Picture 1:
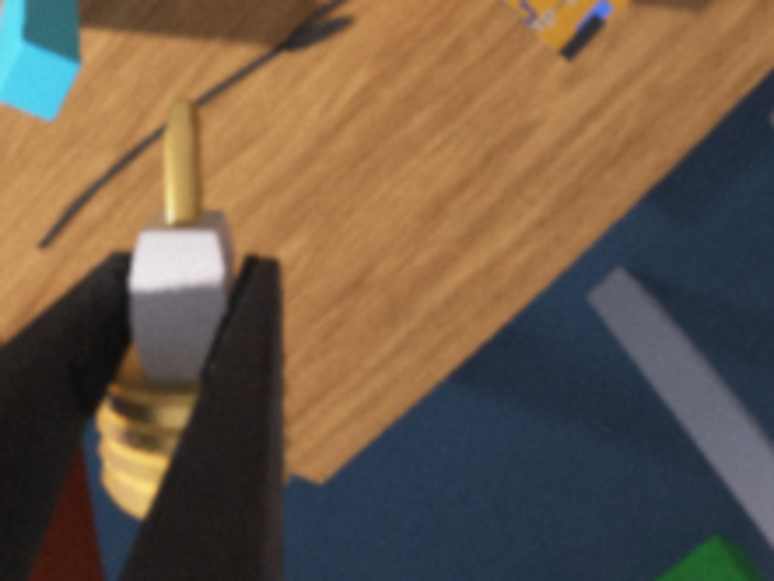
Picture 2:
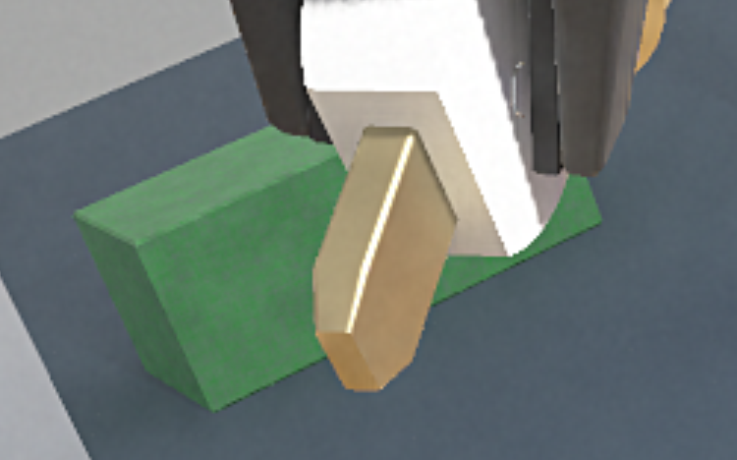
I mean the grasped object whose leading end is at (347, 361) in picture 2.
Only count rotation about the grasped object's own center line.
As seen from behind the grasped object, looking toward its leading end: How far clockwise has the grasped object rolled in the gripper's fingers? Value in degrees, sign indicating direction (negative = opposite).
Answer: 10
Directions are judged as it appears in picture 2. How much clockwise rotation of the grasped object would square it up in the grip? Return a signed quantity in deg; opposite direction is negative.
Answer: 10
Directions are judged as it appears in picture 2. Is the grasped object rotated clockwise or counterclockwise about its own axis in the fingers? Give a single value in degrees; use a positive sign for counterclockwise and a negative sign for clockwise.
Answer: 10
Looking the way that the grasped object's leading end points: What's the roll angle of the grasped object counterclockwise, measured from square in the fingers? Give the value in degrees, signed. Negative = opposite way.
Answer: -10
